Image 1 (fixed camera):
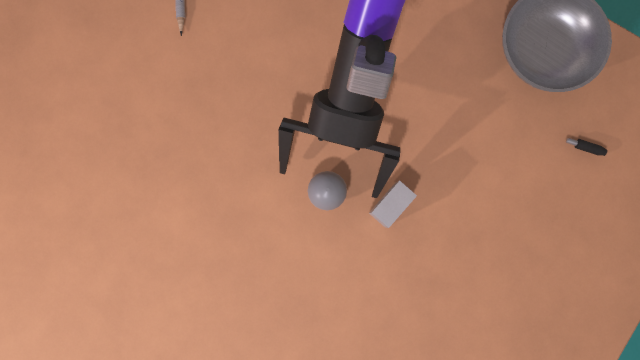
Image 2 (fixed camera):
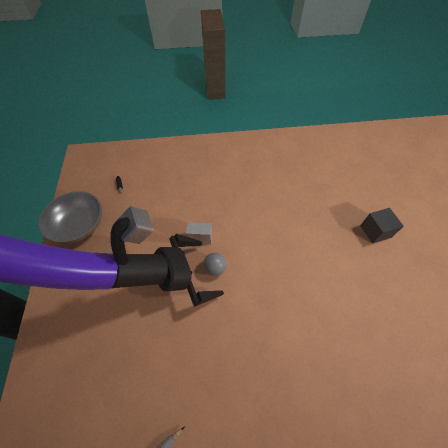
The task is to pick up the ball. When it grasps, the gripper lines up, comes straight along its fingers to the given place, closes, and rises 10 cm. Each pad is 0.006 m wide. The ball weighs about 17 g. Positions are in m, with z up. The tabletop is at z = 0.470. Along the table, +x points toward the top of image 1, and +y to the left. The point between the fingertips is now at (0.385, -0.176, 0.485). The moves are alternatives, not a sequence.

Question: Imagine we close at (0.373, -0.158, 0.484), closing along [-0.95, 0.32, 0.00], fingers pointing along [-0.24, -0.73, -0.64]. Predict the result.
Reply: A finger catches its edge, and pushes it aside.

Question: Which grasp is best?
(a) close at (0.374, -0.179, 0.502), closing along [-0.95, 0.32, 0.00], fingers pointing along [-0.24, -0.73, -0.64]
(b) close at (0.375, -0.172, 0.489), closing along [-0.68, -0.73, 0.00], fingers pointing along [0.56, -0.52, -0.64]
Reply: (b)

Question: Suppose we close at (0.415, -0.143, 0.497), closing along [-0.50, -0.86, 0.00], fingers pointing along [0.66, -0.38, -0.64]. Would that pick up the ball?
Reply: No
